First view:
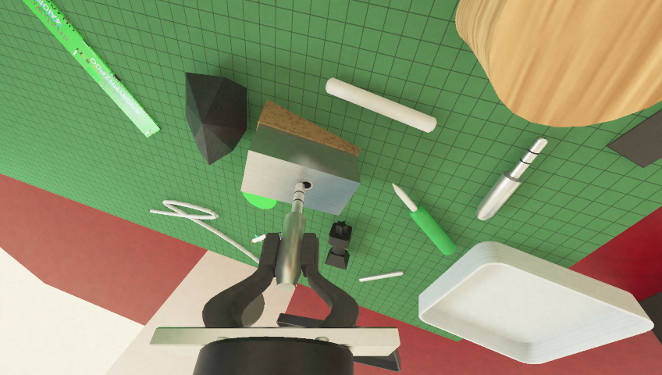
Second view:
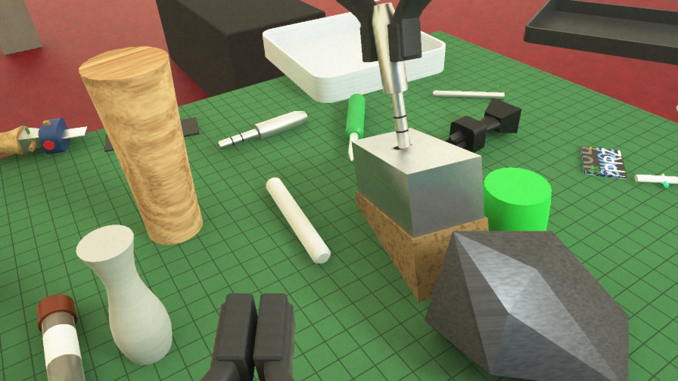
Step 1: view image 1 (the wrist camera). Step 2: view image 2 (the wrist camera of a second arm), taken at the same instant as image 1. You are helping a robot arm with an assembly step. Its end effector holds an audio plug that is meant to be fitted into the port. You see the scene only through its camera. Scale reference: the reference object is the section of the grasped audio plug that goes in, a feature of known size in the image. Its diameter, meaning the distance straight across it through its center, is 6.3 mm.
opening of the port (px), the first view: (306, 185)
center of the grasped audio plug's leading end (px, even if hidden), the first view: (300, 185)
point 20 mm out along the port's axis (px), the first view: (304, 207)
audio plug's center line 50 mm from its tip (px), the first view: (291, 248)
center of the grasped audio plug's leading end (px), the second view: (404, 147)
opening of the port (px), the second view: (399, 147)
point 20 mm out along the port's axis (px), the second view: (395, 109)
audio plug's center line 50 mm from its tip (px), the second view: (389, 49)
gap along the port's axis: 0.6 mm
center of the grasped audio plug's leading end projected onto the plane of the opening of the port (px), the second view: (404, 148)
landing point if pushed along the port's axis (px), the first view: (300, 184)

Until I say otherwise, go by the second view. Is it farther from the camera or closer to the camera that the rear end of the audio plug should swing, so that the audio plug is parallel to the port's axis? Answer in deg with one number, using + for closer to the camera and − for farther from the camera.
-3

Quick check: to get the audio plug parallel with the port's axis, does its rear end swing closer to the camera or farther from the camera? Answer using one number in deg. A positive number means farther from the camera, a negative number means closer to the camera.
+3

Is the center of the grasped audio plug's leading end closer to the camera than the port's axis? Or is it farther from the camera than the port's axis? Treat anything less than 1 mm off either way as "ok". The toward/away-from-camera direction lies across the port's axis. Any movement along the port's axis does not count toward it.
closer

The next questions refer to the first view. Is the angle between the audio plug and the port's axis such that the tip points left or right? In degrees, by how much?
right, 1 degree

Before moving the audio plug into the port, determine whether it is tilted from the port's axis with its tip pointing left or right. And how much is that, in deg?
right, 1 degree
